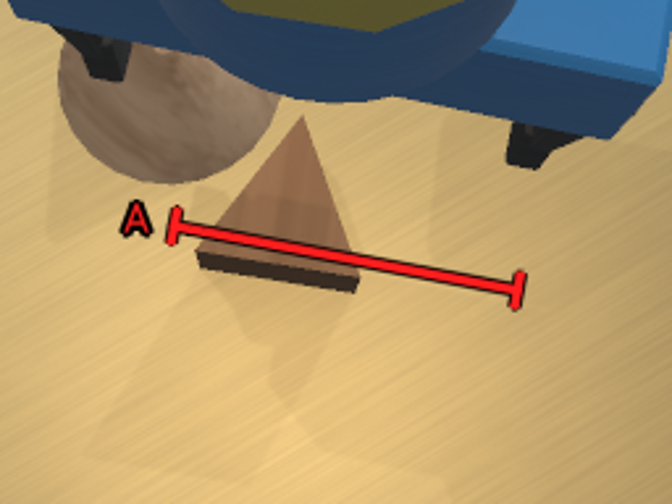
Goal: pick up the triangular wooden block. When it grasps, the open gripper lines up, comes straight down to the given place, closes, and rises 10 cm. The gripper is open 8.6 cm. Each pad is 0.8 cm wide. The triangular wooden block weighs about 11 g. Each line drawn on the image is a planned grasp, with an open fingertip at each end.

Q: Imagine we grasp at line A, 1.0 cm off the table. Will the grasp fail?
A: No
